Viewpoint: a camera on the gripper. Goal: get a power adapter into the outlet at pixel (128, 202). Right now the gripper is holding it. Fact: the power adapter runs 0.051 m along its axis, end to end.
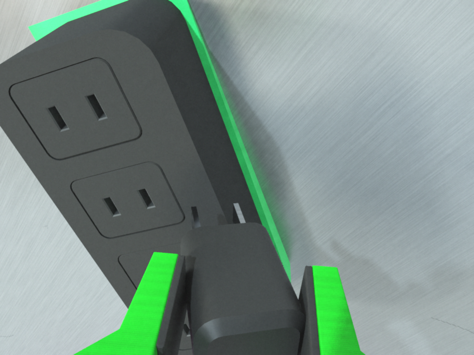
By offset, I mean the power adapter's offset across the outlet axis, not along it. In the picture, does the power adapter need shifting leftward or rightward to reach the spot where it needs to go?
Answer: It needs shifting leftward.
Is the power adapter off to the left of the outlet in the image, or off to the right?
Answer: It's off to the right.
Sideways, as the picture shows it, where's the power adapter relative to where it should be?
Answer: Too far right
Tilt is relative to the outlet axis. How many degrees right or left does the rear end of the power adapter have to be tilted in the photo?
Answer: 13° left.
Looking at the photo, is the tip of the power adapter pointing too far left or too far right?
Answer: It's pointing too far left.
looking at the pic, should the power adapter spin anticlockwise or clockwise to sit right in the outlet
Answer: anticlockwise
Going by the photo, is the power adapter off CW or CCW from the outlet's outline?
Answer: It's off 21° CW.
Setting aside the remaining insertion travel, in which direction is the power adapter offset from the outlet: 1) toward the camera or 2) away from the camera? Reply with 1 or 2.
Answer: 1
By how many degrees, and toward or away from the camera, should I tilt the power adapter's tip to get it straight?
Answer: 9 degrees, toward the camera.
